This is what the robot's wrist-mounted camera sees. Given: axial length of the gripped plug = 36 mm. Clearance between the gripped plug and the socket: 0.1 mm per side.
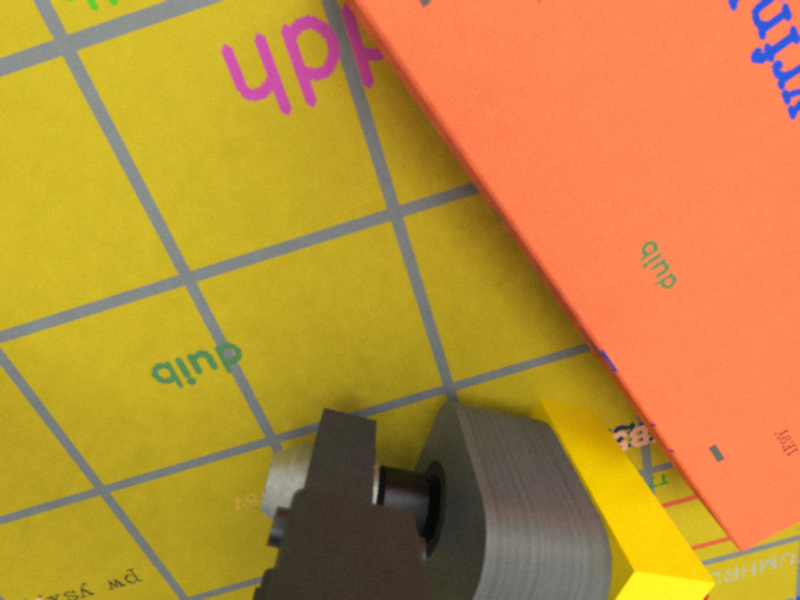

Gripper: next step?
It's lined up and straight, so push it straight in.
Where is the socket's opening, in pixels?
[430, 507]
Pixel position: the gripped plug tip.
[427, 506]
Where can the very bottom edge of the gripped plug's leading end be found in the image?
[424, 530]
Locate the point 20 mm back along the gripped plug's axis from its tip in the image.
[341, 493]
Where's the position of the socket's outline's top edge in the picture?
[434, 473]
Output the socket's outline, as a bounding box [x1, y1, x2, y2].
[419, 473, 441, 542]
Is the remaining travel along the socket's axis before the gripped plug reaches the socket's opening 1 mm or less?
Yes
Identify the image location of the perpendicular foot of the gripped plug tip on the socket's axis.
[427, 506]
